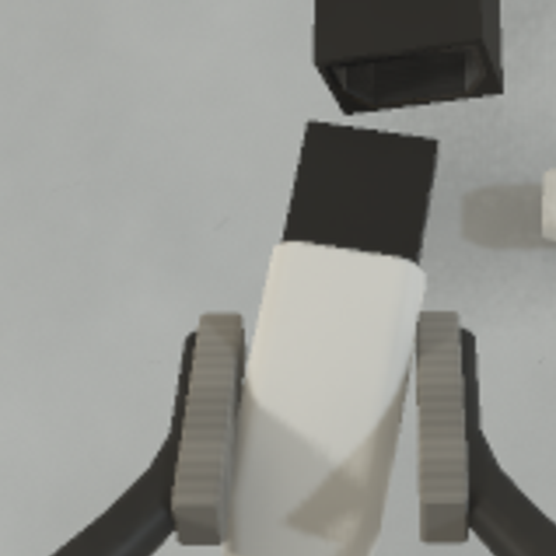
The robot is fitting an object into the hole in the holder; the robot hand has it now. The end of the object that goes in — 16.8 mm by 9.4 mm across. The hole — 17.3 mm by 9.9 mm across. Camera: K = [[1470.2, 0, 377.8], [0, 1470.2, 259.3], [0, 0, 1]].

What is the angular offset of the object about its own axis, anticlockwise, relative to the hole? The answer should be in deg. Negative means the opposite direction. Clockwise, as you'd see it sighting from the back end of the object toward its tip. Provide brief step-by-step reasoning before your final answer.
Across its tip, its midline runs from x=310, y=134 to x=438, y=154
Matched to the hole, that would run from x=313, y=141 to x=436, y=147
So it's rolled about 14° clockwise
Answer: -14

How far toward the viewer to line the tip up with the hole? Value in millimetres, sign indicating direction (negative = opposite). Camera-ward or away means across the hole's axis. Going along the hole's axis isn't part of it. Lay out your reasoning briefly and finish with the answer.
Tip at x=374, y=144, hole at x=410, y=78
Gap along the axis ≈ 4.7 mm
Pushed straight in, it lands at x=373, y=112
Its miss has a component of 33.5 px away from the viewer
Scale that way ≈ 3.93 px/mm
Offset = 33.5 / 3.93 = 8.5 mm
Answer: 8.5

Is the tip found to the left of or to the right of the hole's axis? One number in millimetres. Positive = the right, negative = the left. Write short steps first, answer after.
Tip at x=374, y=144, hole at x=410, y=78
Gap along the axis ≈ 4.7 mm
Pushed straight in, it lands at x=373, y=112
Its miss has a component of 36.7 px to the left
Scale that way ≈ 7.83 px/mm
Offset = 36.7 / 7.83 = 4.7 mm
Answer: -4.7

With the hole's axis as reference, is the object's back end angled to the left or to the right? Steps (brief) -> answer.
Tip at x=374, y=144
50 mm back along its center line: x=299, y=526
If it were straight, that would be at x=375, y=527
The difference has a component of 76.3 px to the left
At about 8.58 px/mm, that's 76.3 / 8.58 = 8.9 mm
Its back end leans asin(8.9 / 50) = 10° that way, so its tip points to the right
Answer: Left
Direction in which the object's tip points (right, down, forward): [0.17, -0.93, 0.34]
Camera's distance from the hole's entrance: 18.5 cm
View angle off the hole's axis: 59 degrees
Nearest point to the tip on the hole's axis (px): x=410, y=111
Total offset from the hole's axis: 9.7 mm
